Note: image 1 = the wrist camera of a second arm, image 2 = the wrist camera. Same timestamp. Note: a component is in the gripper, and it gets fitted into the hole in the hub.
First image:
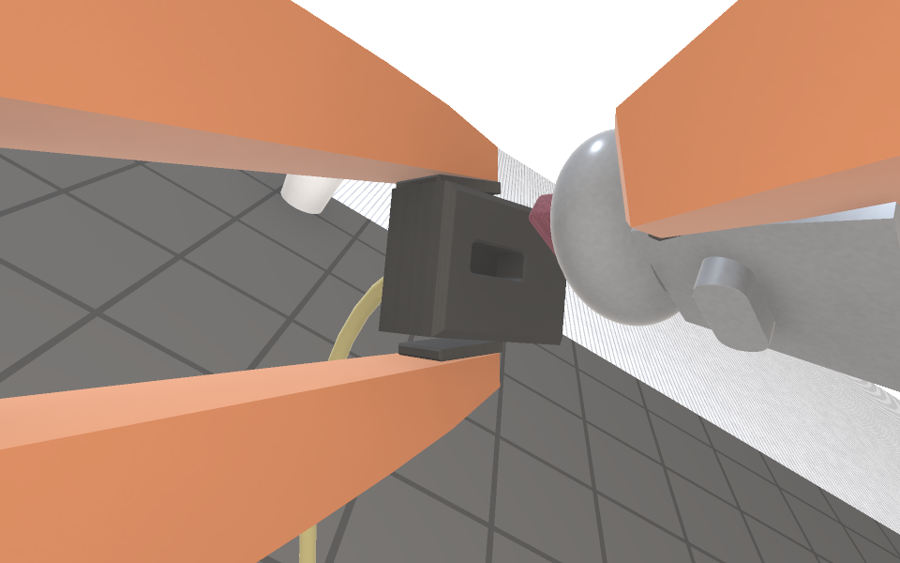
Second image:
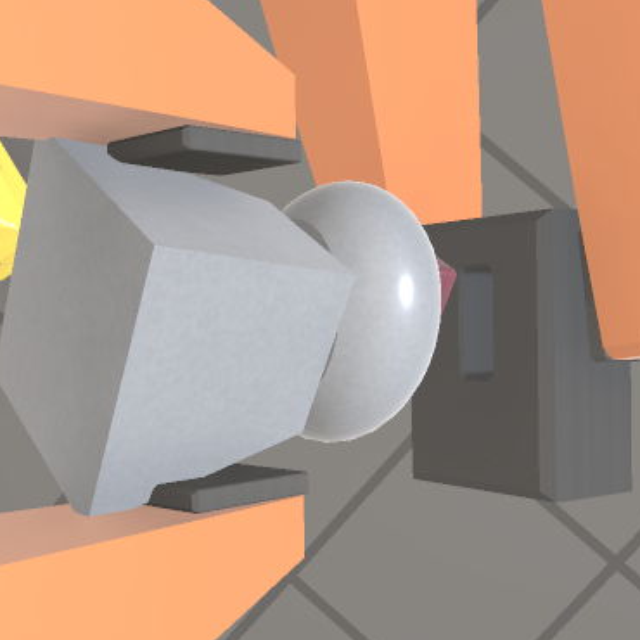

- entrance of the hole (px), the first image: (500, 262)
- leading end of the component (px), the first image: (553, 234)
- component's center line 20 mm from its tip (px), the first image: (667, 227)
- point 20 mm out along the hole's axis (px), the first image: (594, 260)
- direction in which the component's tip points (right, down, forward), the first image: [-0.70, -0.01, 0.72]
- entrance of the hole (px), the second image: (475, 322)
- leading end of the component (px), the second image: (426, 311)
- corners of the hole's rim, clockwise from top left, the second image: (459, 269), (489, 266), (491, 378), (461, 376)
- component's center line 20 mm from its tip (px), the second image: (296, 314)
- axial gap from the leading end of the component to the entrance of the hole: 0.0127 m
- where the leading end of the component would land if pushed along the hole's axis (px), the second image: (499, 310)
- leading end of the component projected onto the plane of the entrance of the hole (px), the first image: (496, 237)
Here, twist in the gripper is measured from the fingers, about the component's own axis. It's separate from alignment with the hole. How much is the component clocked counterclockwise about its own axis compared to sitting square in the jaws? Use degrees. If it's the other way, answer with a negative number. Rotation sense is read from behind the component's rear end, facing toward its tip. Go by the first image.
-31
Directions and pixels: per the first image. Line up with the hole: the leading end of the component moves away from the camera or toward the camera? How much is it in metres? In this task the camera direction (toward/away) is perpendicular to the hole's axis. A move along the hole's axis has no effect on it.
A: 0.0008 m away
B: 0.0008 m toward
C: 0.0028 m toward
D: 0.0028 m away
A
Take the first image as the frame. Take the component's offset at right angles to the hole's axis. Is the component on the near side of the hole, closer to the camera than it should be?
Yes
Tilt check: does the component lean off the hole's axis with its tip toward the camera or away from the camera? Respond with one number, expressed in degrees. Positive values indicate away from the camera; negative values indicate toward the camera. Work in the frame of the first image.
0
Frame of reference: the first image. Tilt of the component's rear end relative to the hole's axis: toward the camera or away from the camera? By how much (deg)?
0 deg
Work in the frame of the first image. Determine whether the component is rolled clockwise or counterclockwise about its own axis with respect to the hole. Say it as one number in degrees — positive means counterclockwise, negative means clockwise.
-31
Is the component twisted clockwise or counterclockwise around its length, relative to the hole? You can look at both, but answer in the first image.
clockwise
